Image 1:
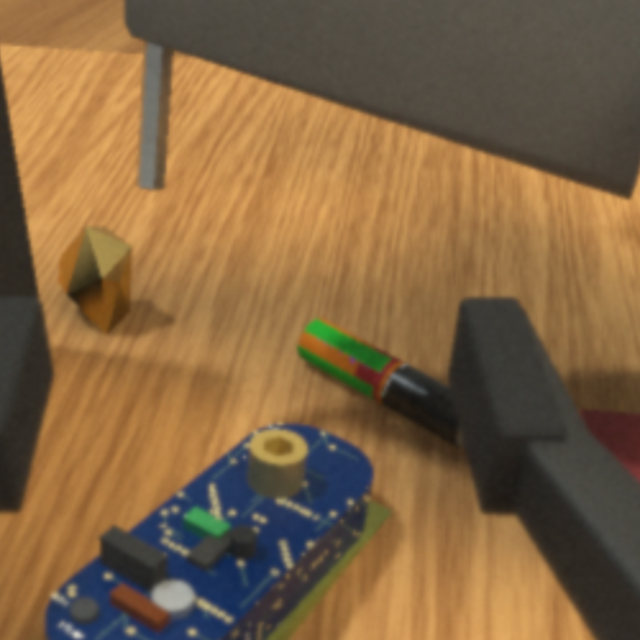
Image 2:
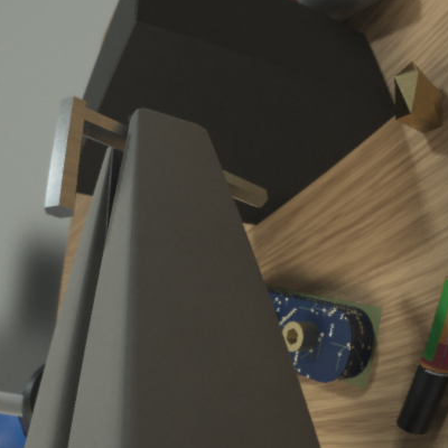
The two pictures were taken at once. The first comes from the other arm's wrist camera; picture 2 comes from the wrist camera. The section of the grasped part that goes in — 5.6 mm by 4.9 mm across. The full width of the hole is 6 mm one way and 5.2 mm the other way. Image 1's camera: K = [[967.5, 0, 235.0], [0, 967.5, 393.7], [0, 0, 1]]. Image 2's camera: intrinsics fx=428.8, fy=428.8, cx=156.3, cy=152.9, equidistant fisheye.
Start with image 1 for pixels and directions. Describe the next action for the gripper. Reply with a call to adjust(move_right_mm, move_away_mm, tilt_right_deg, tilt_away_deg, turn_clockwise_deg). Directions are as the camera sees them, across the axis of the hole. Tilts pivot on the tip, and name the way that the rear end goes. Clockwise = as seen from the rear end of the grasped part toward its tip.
adjust(25.6, -34.5, -2, -13, 21)
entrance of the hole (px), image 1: (278, 446)
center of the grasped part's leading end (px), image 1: (150, 188)
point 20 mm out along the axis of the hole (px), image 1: (288, 349)
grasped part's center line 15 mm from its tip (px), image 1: (155, 104)
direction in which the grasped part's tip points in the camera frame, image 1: [-0.09, 0.93, 0.36]
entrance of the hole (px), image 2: (292, 336)
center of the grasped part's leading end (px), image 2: (260, 198)
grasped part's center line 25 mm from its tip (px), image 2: (192, 168)
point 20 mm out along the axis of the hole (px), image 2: (244, 337)
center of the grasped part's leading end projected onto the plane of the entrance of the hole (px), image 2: (339, 215)
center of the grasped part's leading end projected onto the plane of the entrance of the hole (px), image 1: (148, 338)
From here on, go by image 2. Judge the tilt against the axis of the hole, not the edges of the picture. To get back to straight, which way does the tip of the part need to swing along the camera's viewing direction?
Toward the camera
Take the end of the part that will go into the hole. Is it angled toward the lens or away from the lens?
Away from the lens
